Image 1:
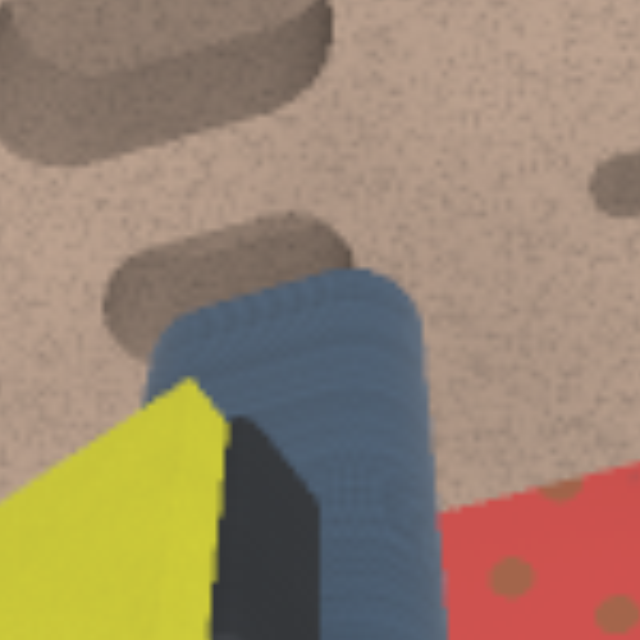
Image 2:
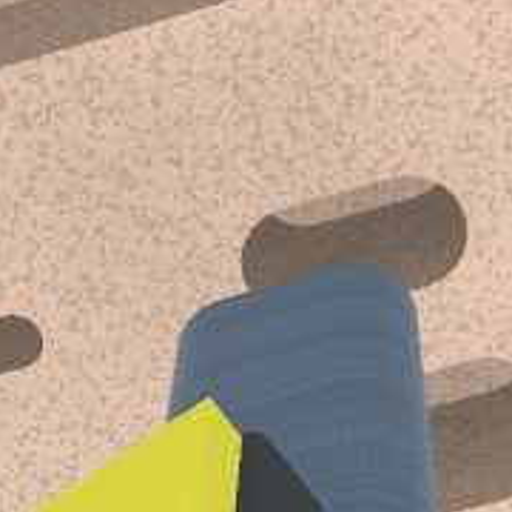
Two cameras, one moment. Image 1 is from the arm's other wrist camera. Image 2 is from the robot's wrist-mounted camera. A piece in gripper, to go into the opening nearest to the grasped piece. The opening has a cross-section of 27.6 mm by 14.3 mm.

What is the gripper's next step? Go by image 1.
Shift the piece 6 mm to the left and 3 mm further from the camera. Then slide it straight in.
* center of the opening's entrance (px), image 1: (228, 291)
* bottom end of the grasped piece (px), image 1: (285, 353)
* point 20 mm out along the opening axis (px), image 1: (220, 370)
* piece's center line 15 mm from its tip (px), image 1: (281, 417)
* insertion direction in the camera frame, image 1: [0.00, -0.47, 0.88]
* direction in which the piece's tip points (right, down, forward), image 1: [0.00, -0.45, 0.89]
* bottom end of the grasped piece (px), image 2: (296, 339)
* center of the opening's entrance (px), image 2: (353, 248)
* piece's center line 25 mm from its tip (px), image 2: (294, 445)
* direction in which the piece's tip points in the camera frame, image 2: [0.00, -0.50, 0.87]
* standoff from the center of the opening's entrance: 21 mm
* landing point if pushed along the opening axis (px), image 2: (299, 268)
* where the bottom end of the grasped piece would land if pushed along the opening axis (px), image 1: (289, 270)
